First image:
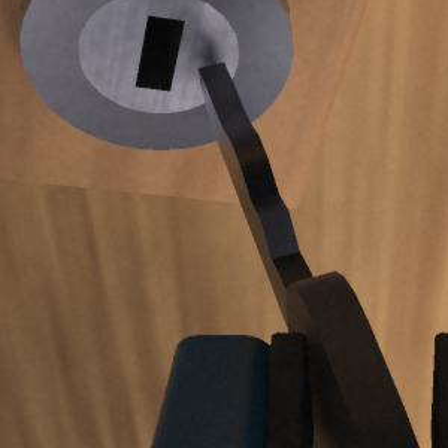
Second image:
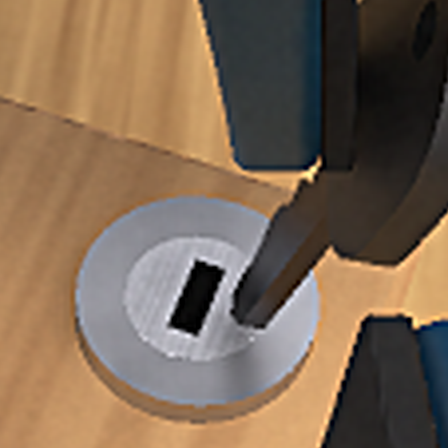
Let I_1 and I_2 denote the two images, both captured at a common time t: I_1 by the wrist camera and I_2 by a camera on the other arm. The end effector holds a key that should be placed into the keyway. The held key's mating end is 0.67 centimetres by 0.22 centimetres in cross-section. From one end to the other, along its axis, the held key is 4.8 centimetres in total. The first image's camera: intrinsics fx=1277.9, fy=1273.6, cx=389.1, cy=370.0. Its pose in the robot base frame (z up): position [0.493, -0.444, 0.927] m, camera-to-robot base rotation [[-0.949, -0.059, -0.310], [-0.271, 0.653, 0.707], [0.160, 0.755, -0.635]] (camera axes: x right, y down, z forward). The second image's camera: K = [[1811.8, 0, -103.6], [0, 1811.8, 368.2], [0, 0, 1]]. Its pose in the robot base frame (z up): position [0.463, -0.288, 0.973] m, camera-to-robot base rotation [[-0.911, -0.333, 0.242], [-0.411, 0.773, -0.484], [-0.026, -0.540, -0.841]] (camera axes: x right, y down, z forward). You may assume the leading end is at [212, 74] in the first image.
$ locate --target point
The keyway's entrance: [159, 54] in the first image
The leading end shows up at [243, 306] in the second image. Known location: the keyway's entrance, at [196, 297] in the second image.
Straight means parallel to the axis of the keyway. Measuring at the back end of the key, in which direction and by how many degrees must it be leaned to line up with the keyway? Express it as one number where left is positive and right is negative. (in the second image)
+12°
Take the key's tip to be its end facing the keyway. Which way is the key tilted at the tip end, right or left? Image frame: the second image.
Left
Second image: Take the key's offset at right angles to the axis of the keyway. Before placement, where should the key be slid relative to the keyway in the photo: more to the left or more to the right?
It should be slid more to the left.
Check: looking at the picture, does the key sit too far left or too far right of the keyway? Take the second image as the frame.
Too far right
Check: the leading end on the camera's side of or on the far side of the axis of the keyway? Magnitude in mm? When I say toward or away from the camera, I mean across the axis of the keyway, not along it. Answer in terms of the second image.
camera's side, 0.9 mm
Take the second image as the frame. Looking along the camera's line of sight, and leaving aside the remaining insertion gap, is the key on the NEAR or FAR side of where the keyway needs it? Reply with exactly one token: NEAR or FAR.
NEAR
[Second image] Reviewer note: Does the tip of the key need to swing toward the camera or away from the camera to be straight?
The tip needs to swing 2° toward the camera.
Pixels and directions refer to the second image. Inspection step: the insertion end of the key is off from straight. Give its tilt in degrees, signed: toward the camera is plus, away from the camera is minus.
-2°
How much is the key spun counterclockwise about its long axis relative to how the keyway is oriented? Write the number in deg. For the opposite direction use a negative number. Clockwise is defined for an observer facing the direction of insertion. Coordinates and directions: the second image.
17
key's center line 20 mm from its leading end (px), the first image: [285, 263]
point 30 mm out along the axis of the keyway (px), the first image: [173, 354]
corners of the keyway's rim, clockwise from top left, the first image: [147, 15], [185, 20], [170, 91], [135, 86]
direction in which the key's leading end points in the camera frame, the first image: [-0.34, -0.81, 0.48]
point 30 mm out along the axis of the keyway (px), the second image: [229, 98]
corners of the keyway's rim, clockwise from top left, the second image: [195, 259], [226, 269], [198, 337], [167, 326]
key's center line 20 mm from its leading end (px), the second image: [322, 201]
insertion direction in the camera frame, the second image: [0.07, 0.46, 0.88]
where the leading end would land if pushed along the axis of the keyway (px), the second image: [241, 314]
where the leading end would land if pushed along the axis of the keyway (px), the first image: [211, 62]
